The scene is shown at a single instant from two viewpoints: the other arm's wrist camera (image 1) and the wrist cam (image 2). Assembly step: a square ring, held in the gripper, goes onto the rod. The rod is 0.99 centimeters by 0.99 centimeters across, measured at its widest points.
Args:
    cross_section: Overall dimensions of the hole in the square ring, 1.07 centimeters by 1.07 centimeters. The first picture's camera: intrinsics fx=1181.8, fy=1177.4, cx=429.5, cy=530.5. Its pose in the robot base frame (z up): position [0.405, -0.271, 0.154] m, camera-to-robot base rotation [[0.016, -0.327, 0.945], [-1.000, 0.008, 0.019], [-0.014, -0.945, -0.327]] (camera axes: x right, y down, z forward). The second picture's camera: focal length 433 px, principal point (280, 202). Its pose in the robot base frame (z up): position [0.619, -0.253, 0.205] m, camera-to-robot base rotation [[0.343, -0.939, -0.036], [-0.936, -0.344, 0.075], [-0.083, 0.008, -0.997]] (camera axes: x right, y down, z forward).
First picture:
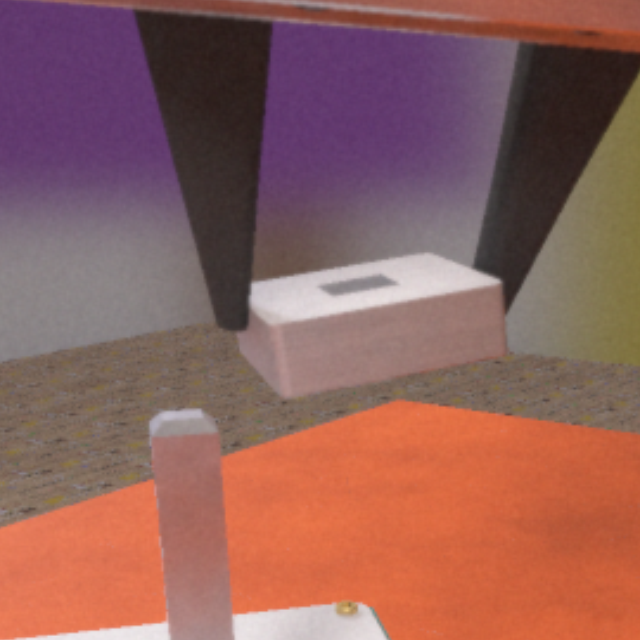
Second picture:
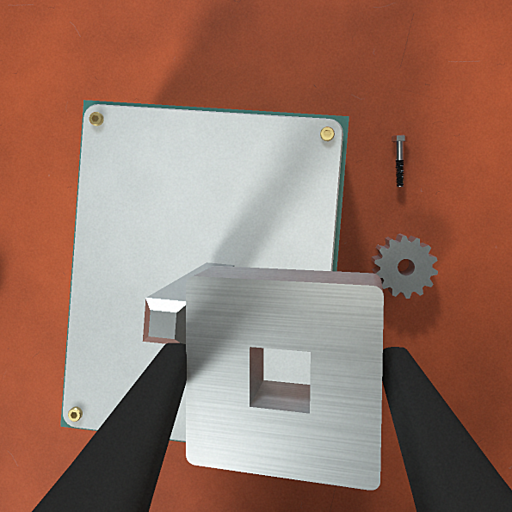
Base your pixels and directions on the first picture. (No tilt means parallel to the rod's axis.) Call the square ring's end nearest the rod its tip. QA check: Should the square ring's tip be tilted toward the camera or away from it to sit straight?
The tip should be tilted 3° toward the camera.
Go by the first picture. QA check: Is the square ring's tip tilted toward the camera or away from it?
The tip is tilted 3° away from the camera.
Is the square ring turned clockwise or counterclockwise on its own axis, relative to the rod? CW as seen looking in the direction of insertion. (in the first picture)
counterclockwise
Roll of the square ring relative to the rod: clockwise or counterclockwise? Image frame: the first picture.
counterclockwise
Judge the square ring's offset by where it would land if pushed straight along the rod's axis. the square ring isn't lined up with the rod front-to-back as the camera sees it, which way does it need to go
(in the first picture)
forward, toward the camera
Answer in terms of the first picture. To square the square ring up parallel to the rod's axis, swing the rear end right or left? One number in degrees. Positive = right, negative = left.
6
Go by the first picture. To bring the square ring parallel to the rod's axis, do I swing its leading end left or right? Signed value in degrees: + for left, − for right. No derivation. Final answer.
6
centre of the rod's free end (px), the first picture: (182, 414)
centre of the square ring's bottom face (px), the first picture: (367, 353)
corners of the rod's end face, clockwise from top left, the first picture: (161, 411), (200, 408), (203, 417), (163, 420)
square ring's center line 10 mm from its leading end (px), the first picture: (358, 289)
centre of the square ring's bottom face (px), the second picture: (290, 356)
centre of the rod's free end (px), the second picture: (162, 324)
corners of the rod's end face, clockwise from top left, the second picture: (150, 309), (176, 312), (174, 339), (148, 336)
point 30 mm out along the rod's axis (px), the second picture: (92, 381)
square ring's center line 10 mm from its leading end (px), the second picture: (280, 378)
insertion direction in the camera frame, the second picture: [0.08, -0.01, 1.00]
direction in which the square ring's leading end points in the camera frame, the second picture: [0.20, -0.04, 0.98]
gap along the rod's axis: 8 mm
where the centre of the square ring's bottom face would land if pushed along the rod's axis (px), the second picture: (292, 342)
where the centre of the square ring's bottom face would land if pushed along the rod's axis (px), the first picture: (368, 402)
